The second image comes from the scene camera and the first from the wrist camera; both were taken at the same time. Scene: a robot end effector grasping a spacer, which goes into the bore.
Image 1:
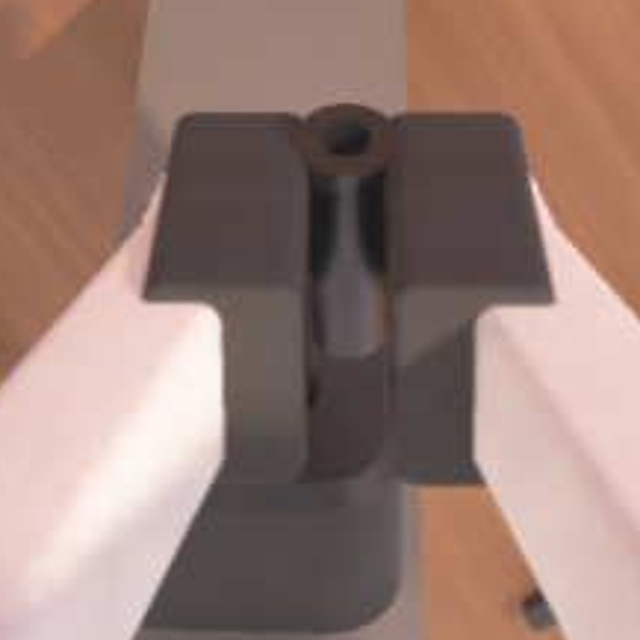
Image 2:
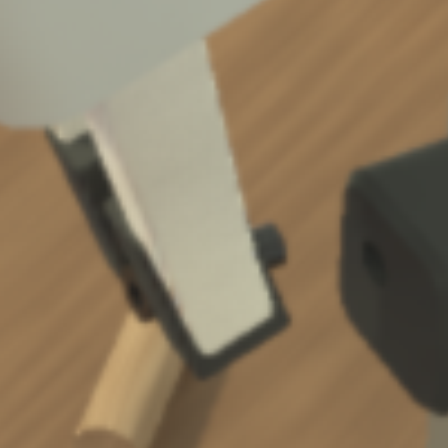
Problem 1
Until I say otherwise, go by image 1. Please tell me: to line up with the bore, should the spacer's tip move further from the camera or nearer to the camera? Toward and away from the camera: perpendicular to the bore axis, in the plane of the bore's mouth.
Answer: Further

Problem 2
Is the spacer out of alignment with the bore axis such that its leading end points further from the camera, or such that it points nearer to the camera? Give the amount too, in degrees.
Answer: Nearer, 1°

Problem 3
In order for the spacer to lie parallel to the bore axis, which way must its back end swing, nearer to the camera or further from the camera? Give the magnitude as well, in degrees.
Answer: Nearer, 1°

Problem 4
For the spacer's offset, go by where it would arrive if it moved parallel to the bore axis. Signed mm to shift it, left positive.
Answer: 5.8 mm

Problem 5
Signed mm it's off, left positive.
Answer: -5.8 mm
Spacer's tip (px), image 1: [348, 330]
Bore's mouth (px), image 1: [284, 387]
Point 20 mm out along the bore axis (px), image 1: [278, 232]
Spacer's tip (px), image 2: [276, 243]
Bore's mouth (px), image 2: [374, 264]
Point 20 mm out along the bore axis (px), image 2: [249, 308]
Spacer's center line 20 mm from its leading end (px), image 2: [150, 289]
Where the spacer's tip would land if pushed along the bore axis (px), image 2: [353, 216]
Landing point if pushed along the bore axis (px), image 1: [349, 424]
